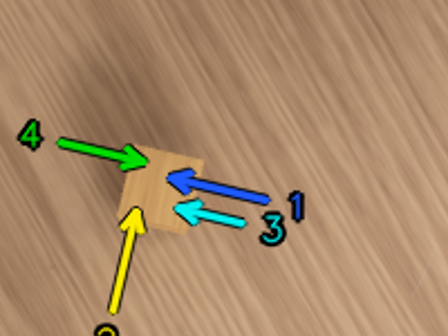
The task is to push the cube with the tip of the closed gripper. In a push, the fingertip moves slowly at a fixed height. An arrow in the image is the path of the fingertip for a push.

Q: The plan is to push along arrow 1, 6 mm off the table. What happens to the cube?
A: It slides, and turns counterclockwise by about 35° (seen from above).
